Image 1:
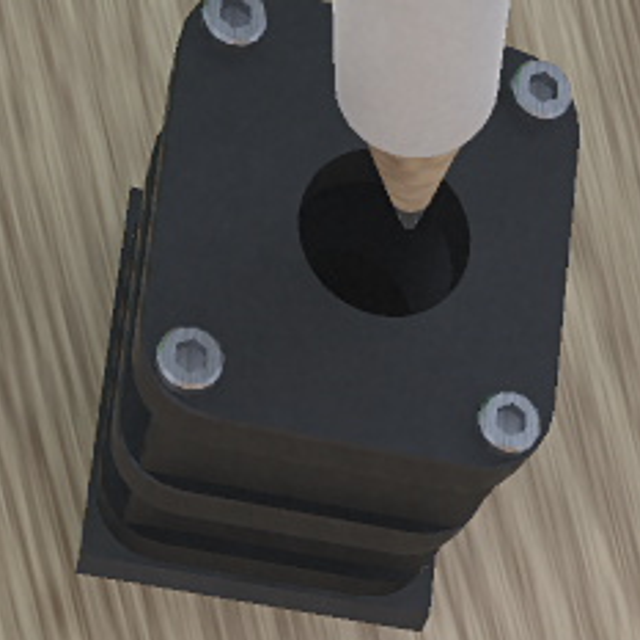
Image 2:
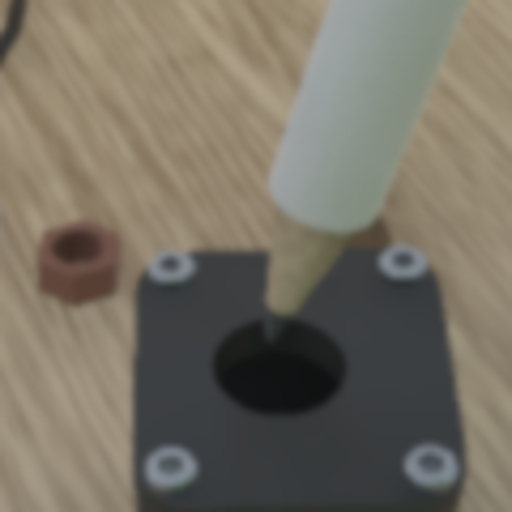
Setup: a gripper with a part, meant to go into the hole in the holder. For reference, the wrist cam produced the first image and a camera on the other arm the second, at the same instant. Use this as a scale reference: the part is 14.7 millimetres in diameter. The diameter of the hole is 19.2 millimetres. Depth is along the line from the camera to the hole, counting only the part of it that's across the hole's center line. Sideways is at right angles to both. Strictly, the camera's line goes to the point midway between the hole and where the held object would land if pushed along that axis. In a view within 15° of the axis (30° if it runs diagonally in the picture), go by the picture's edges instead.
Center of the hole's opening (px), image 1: (385, 232)
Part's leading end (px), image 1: (408, 222)
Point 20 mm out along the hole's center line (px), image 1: (435, 136)
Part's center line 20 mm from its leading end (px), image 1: (414, 121)
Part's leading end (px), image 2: (269, 336)
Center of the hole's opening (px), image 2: (279, 365)
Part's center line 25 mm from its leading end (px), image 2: (320, 203)
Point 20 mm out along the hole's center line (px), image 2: (284, 265)
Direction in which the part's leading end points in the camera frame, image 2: [-0.15, 0.65, 0.75]
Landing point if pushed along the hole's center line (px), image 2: (268, 360)
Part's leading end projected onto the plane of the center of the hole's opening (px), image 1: (397, 244)

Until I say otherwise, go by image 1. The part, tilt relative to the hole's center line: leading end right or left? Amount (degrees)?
12° right

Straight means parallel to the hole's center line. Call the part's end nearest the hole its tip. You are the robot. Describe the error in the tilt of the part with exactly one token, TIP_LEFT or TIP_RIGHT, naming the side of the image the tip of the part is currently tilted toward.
TIP_RIGHT

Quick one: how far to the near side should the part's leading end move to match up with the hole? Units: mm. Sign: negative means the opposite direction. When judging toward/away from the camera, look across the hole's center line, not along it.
-0.5

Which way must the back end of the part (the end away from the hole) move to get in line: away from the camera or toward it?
Away from the camera

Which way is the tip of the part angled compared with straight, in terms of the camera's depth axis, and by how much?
Away from the camera, 6°

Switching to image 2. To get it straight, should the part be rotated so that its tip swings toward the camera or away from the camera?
Away from the camera

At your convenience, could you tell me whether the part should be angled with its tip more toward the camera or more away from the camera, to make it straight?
Away
